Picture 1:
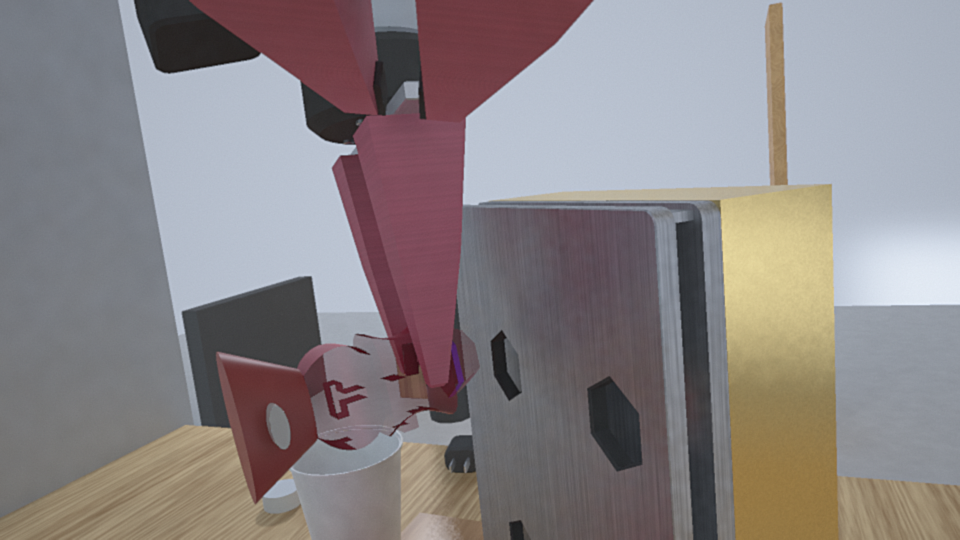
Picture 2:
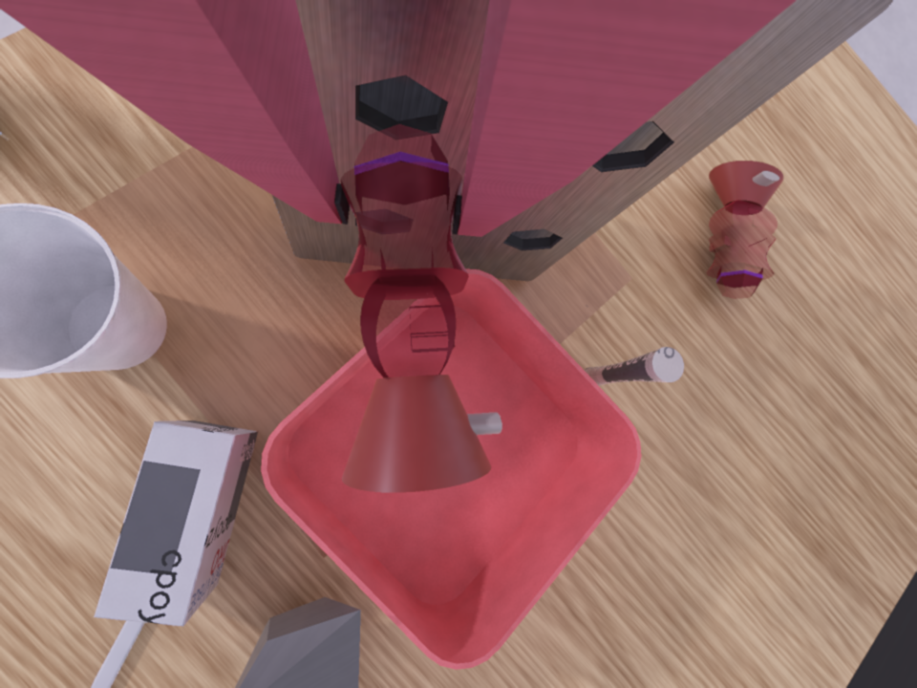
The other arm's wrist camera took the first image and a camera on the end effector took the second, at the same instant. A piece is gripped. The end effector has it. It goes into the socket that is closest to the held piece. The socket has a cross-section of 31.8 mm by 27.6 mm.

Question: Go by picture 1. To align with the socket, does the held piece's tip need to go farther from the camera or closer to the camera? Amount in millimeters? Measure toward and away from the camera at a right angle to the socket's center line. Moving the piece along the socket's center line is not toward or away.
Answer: 3 mm farther

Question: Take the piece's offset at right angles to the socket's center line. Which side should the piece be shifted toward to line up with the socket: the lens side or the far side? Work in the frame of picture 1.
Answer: the far side
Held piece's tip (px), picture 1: (467, 353)
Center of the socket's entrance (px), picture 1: (505, 365)
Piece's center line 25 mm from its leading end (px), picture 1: (416, 370)
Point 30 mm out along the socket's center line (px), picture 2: (395, 194)
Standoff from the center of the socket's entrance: 18 mm
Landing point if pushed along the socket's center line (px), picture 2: (404, 92)

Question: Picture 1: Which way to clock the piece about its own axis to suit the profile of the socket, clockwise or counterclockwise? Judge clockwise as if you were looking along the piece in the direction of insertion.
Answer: Clockwise

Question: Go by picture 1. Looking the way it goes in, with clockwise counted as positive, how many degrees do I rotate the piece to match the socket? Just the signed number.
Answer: +8

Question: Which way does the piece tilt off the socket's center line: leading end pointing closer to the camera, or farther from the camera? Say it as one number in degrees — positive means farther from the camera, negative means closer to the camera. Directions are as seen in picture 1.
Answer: 5

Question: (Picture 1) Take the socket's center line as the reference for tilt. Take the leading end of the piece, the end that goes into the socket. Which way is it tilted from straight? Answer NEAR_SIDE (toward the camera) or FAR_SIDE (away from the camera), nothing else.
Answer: FAR_SIDE
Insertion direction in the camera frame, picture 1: [0.91, -0.15, 0.38]
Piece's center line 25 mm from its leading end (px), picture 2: (405, 221)

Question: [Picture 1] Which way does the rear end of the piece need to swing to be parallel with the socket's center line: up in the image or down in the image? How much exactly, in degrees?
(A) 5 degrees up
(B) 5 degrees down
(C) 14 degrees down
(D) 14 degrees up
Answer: A

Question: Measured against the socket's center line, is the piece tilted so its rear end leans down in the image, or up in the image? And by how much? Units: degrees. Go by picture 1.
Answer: 5 degrees down
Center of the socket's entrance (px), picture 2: (400, 111)
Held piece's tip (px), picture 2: (401, 143)
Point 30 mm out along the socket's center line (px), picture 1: (443, 380)
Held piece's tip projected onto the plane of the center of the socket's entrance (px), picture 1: (503, 345)
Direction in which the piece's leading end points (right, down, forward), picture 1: [0.86, -0.21, 0.47]

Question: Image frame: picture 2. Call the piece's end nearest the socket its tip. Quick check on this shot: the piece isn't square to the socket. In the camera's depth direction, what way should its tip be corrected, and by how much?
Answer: Away from the camera, 3°

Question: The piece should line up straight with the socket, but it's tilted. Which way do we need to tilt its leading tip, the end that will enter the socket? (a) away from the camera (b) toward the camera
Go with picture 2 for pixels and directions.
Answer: a
